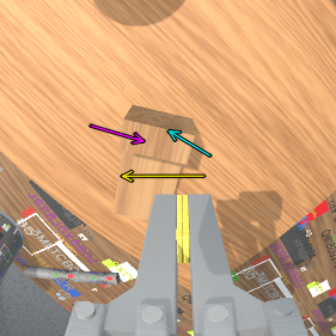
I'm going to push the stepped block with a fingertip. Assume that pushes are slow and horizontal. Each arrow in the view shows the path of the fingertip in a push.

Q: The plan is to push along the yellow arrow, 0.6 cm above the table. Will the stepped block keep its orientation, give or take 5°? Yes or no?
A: No

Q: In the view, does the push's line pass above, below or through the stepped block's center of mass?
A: Below it

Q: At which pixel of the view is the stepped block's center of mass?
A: [152, 156]

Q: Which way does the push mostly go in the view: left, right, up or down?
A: left

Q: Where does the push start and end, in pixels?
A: From [203, 176] to [122, 176]
